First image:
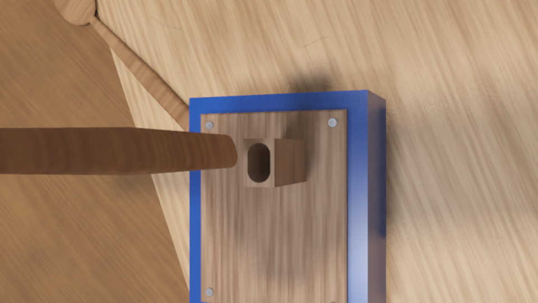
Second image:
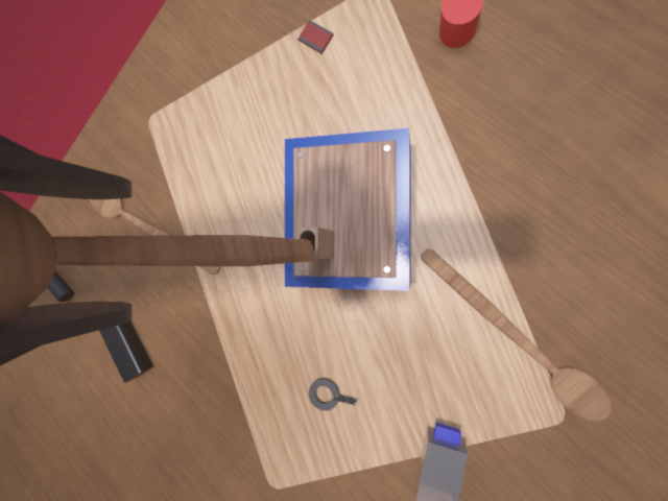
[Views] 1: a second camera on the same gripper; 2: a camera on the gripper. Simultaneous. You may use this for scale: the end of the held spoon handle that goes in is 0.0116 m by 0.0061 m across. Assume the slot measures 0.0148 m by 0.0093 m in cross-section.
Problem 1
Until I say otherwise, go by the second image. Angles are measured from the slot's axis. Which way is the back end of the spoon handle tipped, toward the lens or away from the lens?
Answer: Away from the lens

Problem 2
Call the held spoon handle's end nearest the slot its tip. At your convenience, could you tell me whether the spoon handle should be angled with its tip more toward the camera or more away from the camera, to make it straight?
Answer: Away

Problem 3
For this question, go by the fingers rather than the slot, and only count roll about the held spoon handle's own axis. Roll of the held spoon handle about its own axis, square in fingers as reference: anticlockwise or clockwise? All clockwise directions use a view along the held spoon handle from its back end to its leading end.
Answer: Anticlockwise

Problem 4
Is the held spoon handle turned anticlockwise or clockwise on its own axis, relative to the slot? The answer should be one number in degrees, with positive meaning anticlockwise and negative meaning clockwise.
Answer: 15.6

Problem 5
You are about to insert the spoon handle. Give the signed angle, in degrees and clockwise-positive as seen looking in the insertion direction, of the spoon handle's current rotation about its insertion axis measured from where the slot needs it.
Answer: -15.6°

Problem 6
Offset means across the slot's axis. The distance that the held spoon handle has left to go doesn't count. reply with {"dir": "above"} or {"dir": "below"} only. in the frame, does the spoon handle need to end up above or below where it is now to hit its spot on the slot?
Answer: {"dir": "above"}

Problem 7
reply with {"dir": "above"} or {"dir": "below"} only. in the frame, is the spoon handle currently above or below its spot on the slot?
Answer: {"dir": "below"}

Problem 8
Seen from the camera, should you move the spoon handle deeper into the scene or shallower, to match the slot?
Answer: Deeper

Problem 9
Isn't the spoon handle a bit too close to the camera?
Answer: Yes

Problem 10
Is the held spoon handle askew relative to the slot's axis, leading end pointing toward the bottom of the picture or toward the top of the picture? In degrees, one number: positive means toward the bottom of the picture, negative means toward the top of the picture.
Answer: -0.3

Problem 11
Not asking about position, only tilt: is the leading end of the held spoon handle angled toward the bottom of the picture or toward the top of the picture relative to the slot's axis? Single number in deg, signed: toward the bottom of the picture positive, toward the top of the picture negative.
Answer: -0.3

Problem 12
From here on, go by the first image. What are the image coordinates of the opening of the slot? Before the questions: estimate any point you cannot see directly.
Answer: [258, 162]

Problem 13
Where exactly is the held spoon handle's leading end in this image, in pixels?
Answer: [231, 151]

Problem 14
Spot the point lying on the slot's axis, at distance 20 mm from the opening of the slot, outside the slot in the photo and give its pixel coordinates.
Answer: [234, 164]

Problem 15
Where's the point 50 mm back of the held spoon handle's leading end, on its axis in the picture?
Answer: [156, 151]

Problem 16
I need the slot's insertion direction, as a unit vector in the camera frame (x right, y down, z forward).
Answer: [0.38, 0.00, 0.93]

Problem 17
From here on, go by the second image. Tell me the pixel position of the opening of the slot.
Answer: [307, 243]

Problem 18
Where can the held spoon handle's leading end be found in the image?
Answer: [310, 250]

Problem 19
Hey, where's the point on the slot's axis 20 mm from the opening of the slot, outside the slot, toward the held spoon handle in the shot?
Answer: [294, 242]

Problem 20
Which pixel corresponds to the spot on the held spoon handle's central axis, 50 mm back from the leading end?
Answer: [260, 250]

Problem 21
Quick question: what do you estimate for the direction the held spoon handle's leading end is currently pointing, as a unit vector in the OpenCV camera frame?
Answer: [0.31, 0.00, 0.95]

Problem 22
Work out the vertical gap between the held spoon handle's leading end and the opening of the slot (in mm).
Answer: 11.5 mm

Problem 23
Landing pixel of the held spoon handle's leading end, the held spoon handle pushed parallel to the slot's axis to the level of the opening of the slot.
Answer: [316, 250]

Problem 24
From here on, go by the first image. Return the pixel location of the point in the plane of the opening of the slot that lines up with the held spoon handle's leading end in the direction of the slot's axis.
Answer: [245, 151]
